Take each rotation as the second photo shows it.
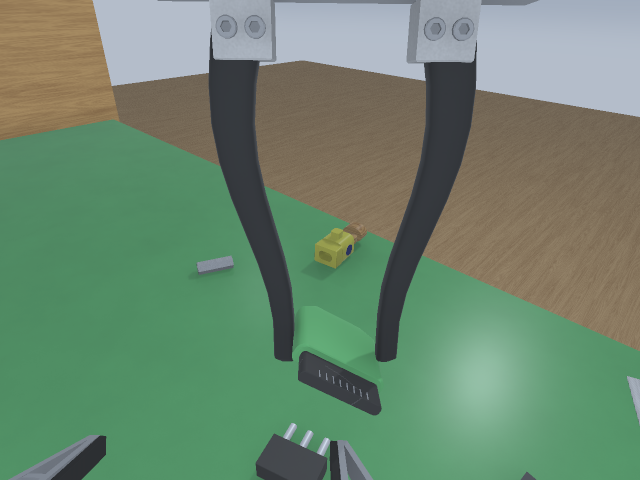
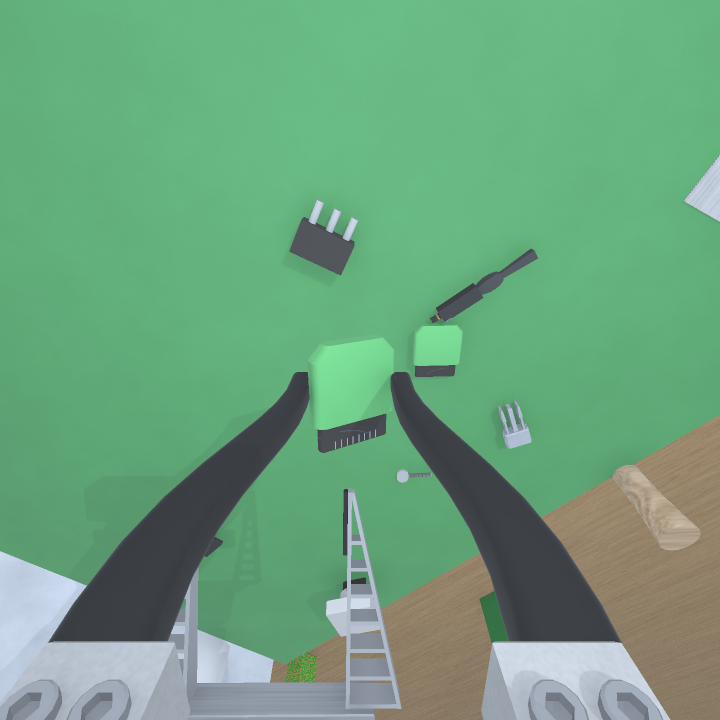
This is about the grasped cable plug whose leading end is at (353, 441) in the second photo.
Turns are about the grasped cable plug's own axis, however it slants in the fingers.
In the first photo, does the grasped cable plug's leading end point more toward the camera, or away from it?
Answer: toward
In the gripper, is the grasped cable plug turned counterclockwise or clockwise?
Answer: counterclockwise
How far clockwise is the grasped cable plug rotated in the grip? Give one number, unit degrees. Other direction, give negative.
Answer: -30
